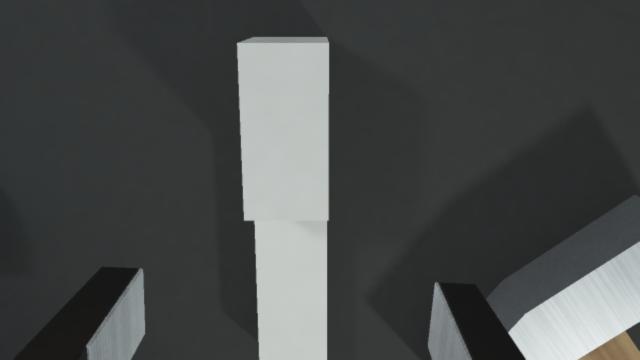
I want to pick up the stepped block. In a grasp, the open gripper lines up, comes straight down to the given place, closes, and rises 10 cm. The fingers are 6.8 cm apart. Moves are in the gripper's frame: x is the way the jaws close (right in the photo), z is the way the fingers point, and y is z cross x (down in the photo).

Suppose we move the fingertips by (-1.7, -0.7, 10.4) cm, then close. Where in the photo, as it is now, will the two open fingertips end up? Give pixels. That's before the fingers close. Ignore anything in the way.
(175, 162) and (343, 170)

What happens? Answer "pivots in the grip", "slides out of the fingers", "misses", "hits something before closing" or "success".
success
